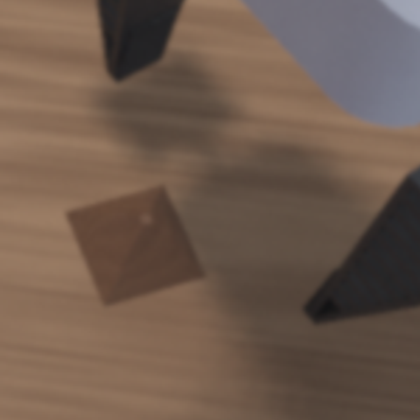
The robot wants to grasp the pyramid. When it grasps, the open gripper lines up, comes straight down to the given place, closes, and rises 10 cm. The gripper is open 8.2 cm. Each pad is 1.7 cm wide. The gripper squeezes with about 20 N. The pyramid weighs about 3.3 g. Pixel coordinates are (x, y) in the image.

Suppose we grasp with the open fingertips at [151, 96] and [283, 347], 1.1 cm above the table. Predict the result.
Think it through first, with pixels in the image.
Way in: clear.
Between the pads: nothing. They close 0.6 cm to the side of it.
Answer: The fingers miss it, and close on air.
